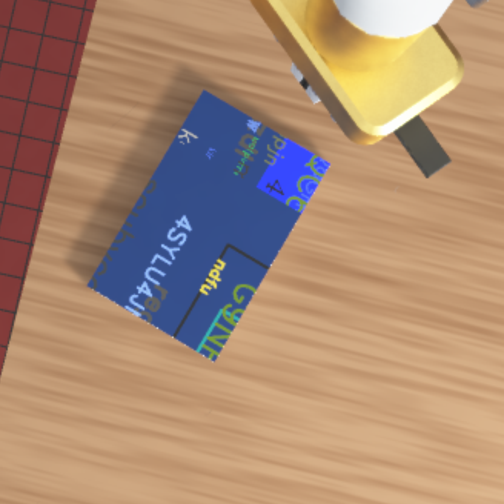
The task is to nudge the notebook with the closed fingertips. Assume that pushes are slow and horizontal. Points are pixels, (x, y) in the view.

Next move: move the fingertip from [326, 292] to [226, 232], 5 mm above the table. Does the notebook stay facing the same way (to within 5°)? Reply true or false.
true
